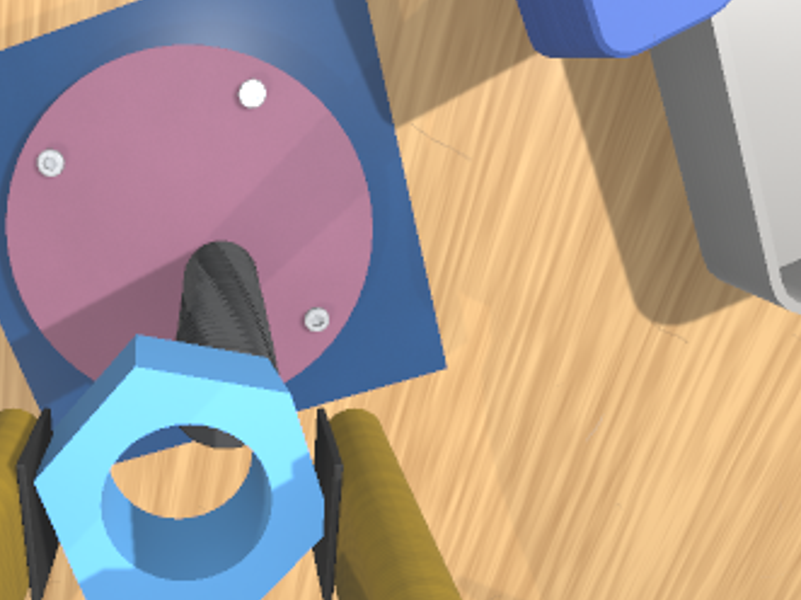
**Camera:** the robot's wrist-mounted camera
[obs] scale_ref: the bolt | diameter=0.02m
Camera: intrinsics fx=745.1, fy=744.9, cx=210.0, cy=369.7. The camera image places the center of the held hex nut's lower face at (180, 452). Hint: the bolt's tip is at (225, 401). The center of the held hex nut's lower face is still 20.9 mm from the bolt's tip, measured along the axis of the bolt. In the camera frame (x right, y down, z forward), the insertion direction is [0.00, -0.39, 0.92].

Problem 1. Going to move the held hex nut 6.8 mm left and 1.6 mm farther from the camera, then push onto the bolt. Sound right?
No. That move goes the wrong way. Tilt the held hex nut's rear end 5 degrees left and 7 degrees farther from the camera, pivoting on its leading end. Move the held hex nut 6.8 mm right and 1.6 mm farther from the camera. Then push it straight on.
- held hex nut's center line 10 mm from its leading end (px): (184, 481)
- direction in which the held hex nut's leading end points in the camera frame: [-0.09, -0.27, 0.96]
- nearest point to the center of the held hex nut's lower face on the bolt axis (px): (227, 462)
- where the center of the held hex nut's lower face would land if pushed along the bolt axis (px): (185, 391)
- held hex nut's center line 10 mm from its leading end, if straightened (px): (177, 489)
